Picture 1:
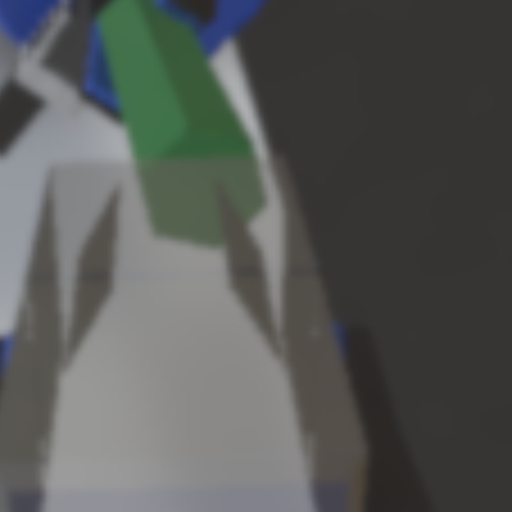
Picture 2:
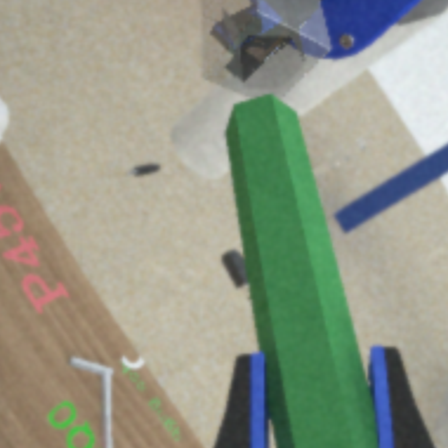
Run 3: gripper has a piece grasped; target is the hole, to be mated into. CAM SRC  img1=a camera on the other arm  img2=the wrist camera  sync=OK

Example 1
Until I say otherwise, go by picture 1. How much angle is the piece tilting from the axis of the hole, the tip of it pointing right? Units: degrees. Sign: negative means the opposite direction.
5.9
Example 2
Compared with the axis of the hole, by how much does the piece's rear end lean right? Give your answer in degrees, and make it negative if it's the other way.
-5.9
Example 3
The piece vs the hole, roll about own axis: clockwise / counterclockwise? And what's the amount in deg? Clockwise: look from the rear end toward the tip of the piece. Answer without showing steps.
18.4° counterclockwise
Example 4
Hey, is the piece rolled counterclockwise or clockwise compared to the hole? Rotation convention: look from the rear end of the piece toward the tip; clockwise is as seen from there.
counterclockwise
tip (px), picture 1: [203, 190]
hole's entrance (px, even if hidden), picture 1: [170, 250]
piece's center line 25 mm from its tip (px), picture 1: [174, 116]
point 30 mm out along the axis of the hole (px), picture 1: [166, 142]
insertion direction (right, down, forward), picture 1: [-0.01, 0.46, -0.89]
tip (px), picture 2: [260, 120]
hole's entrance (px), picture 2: [265, 63]
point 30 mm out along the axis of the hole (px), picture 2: [279, 169]
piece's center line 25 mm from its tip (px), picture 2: [279, 213]
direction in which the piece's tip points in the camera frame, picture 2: [-0.18, -0.86, 0.47]
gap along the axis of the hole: 14.4 mm
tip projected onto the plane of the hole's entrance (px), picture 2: [255, 74]
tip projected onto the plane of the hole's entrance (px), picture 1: [209, 248]
